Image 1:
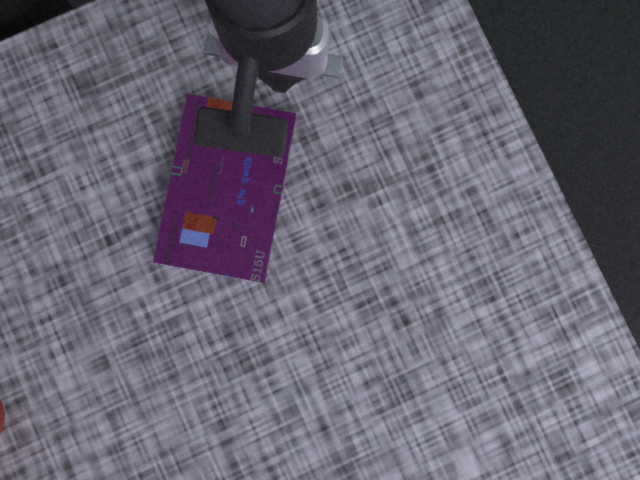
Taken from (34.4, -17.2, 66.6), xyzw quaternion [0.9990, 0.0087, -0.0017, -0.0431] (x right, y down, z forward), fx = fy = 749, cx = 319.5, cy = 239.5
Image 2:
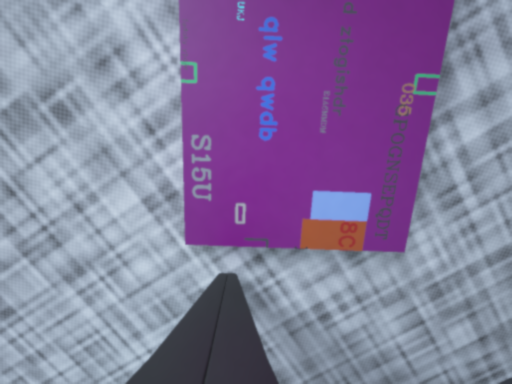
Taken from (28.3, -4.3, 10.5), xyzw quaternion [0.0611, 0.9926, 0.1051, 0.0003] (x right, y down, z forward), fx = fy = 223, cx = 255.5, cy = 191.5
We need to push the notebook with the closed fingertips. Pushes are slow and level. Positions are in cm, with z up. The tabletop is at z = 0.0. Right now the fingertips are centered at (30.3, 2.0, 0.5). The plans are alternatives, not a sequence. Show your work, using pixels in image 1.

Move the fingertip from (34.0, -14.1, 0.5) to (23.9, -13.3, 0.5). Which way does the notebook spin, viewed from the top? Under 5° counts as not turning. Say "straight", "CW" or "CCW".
Center of mass: (225, 188)
Path: (318, 269) to (203, 257)
Looking along the push, its line passes 6.3 cm left of the center of mass.
Pushing on the left turns it clockwise.
Answer: CW

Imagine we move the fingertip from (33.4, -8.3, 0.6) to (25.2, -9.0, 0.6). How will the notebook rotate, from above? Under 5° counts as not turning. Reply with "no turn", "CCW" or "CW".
Center of mass: (225, 188)
Path: (312, 203) to (219, 210)
Looking along the push, its line passes 1.9 cm left of the center of mass.
Pushing on the left turns it clockwise.
Answer: CW
